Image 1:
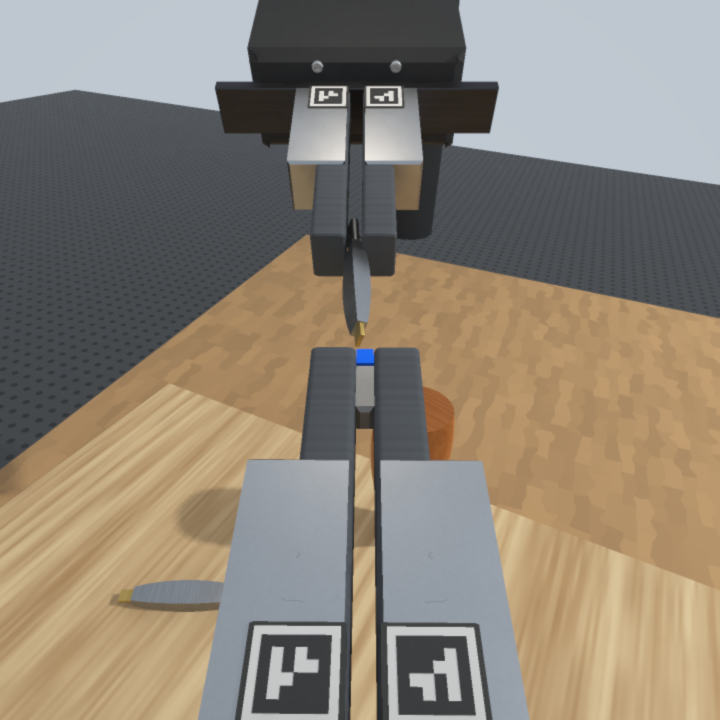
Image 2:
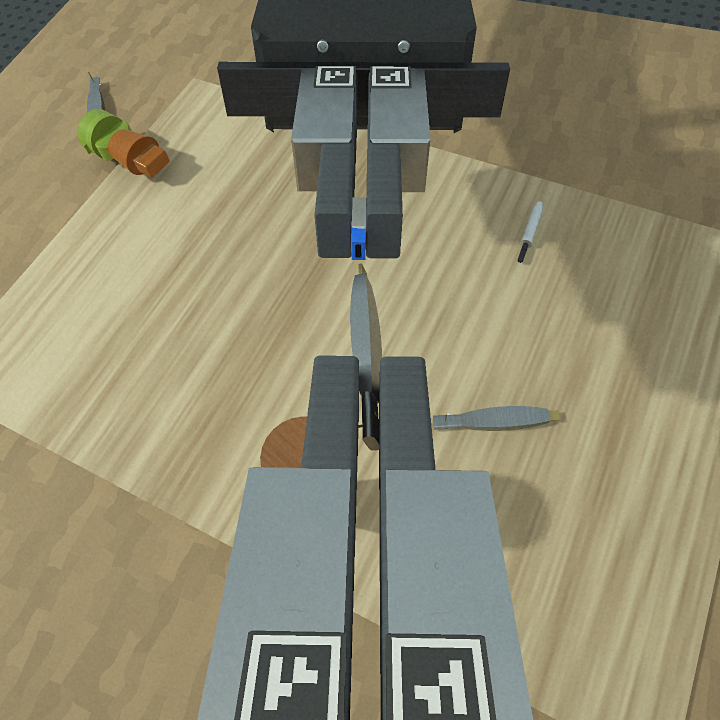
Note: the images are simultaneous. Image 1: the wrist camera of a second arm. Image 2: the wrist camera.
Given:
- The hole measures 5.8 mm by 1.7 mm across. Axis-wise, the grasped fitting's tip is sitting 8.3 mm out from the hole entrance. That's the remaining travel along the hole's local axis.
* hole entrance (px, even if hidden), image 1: [365, 359]
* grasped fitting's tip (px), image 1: [359, 341]
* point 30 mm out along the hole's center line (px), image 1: [365, 298]
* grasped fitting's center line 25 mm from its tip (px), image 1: [356, 291]
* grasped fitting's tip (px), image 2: [362, 268]
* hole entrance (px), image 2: [358, 251]
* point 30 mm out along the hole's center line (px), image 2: [356, 318]
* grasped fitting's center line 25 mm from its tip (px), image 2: [365, 325]
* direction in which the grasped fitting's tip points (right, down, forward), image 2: [-0.03, -0.79, 0.61]
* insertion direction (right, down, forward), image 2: [0.02, -0.81, 0.59]
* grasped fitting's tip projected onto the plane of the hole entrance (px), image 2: [363, 251]
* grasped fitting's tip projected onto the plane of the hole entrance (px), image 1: [359, 359]
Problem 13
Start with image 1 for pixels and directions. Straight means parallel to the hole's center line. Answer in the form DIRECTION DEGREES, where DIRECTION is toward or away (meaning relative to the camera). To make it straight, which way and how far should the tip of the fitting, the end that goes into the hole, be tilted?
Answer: toward 2
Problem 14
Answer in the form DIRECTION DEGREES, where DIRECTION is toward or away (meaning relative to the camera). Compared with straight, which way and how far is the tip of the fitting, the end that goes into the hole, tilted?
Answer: away 2
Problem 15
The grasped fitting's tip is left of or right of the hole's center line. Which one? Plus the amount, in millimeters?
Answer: 2 mm left
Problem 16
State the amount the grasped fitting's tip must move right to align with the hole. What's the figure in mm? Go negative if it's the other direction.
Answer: 2
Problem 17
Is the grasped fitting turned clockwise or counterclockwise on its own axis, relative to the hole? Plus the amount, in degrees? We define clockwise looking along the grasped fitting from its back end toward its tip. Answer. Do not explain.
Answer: 20° counterclockwise
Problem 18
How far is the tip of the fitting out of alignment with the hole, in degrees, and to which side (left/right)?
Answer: 3 degrees, right
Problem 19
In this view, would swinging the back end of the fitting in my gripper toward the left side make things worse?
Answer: Yes
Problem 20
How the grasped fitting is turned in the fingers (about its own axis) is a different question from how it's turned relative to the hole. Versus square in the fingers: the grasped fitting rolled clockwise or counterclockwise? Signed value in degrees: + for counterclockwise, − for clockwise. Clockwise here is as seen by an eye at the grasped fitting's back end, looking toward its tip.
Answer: 20
